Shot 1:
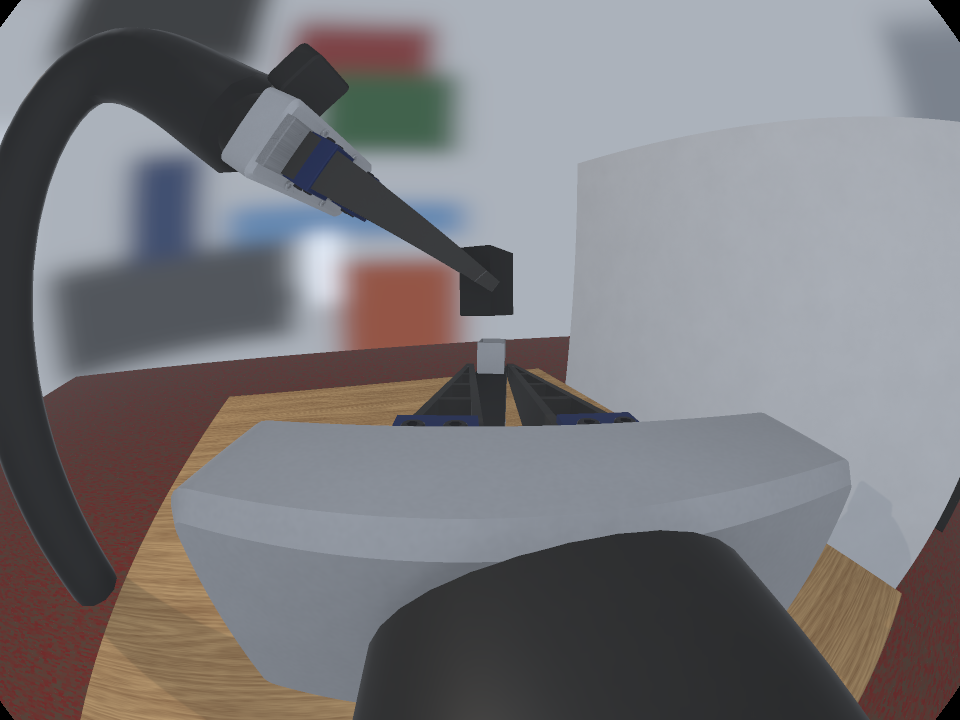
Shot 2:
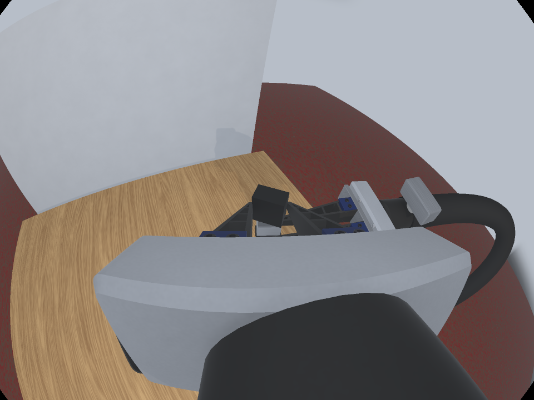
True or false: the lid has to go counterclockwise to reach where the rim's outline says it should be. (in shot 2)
True.

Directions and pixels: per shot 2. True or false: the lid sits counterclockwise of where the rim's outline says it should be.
False.

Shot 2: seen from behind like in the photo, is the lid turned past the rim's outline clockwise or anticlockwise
clockwise

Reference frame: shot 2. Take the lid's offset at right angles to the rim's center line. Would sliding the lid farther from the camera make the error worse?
No

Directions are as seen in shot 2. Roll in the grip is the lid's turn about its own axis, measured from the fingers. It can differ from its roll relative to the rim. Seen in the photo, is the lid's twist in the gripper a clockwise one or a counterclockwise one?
It's a clockwise twist.

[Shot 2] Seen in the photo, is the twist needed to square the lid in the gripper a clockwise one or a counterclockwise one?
It's a counterclockwise twist.
